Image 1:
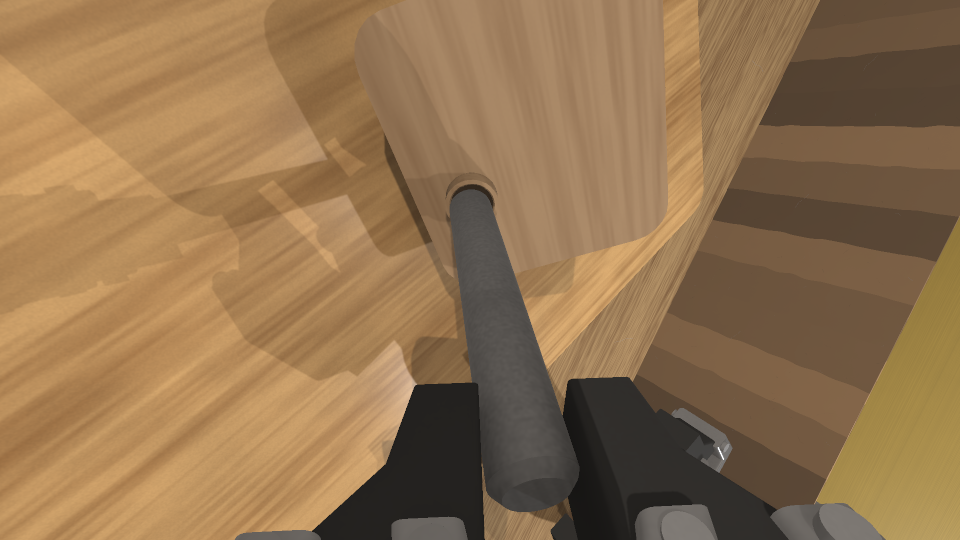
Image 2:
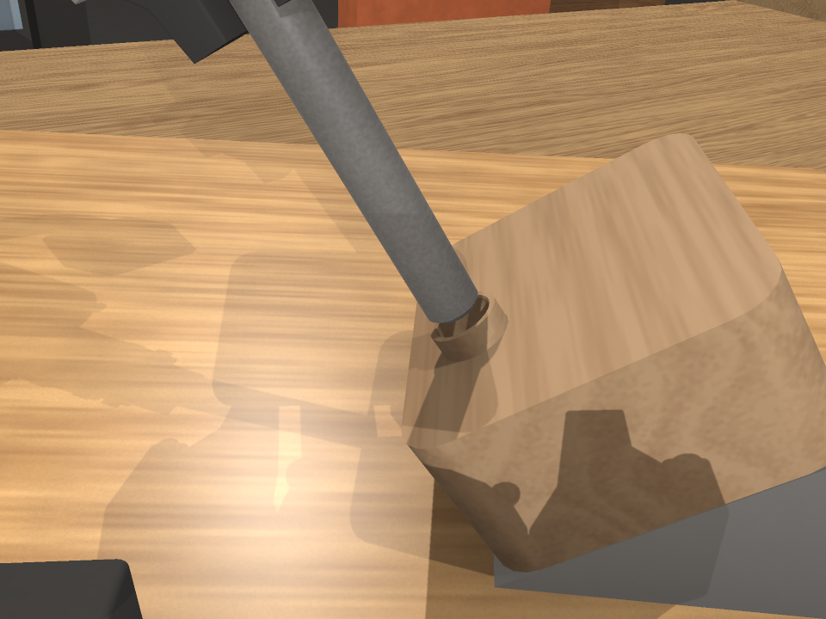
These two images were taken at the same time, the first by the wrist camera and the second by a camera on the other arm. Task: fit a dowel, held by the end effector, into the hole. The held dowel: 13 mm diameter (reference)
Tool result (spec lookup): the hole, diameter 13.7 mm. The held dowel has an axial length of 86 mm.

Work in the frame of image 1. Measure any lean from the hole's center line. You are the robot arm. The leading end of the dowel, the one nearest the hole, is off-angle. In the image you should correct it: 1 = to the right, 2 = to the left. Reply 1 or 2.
1
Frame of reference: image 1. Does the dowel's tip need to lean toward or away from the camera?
It needs to lean away from the camera.
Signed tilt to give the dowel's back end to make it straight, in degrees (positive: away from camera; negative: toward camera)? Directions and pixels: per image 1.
-2°
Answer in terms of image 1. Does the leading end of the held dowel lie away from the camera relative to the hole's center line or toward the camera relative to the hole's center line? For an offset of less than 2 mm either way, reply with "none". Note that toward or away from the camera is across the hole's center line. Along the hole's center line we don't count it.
none
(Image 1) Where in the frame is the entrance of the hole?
(472, 205)
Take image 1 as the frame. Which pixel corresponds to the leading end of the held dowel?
(469, 206)
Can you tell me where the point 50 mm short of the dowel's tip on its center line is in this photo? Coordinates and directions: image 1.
(494, 313)
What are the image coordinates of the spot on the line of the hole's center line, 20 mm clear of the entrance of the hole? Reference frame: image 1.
(473, 235)
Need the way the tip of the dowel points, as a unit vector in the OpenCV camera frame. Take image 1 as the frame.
[-0.13, -0.58, 0.80]
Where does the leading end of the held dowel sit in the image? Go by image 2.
(455, 309)
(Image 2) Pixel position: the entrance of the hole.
(461, 315)
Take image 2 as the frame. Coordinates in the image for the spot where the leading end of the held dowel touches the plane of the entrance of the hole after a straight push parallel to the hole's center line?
(459, 315)
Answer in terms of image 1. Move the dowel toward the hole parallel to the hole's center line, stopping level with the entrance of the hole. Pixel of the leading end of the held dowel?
(469, 204)
